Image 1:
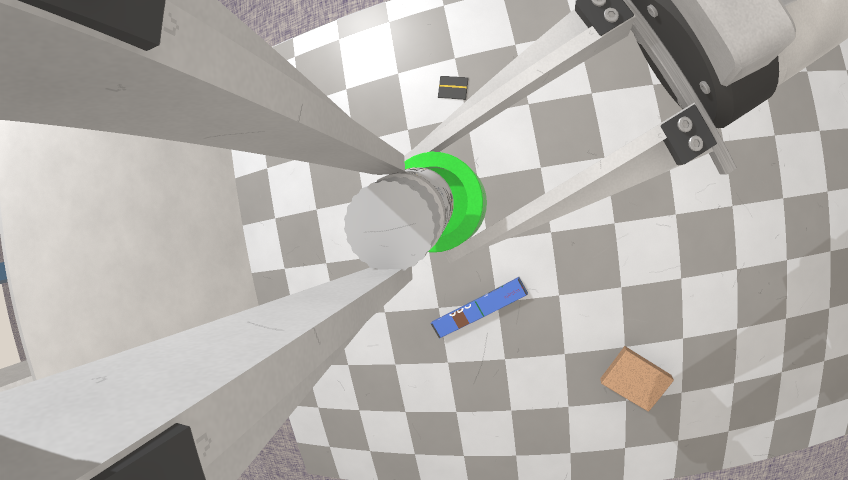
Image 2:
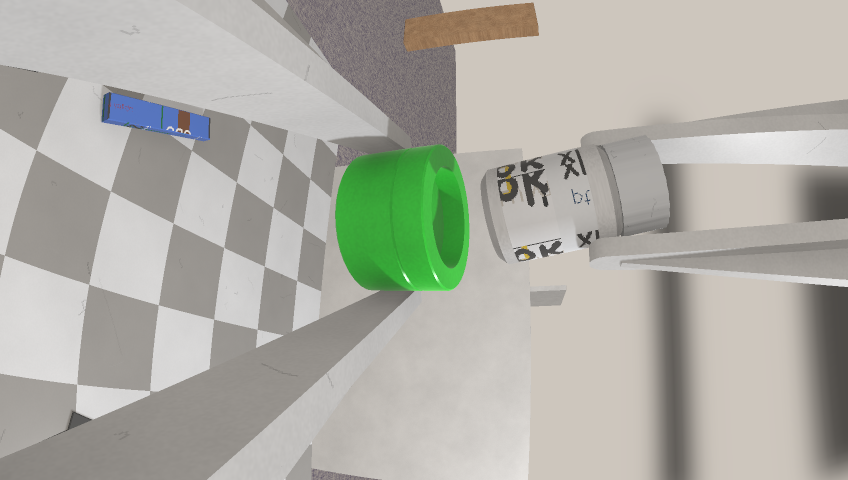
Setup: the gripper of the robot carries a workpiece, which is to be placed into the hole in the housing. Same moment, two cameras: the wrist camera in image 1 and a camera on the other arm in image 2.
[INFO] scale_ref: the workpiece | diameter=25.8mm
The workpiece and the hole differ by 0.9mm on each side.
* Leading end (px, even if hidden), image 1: [418, 202]
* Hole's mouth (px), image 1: [432, 201]
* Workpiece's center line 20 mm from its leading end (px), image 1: [407, 211]
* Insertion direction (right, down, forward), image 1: [0.21, -0.07, 0.97]
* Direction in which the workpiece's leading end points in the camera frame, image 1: [0.17, -0.23, 0.96]
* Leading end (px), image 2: [492, 218]
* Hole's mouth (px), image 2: [449, 217]
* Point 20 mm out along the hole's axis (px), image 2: [523, 212]
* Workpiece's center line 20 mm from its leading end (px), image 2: [565, 201]
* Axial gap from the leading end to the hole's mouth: 11.1 mm
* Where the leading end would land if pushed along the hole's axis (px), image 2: [453, 221]
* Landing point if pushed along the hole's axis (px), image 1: [425, 202]
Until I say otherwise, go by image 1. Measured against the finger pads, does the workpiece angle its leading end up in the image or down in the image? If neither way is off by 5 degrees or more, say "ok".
Up
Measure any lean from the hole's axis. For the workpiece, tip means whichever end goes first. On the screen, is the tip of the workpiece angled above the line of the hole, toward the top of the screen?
Yes
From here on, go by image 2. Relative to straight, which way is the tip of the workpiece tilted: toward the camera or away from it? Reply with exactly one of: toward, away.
toward
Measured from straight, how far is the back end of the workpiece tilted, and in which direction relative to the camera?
3°, away from the camera
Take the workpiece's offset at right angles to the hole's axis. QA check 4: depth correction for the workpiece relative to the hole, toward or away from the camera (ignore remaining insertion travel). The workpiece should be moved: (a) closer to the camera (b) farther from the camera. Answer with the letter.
a
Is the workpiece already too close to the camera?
No
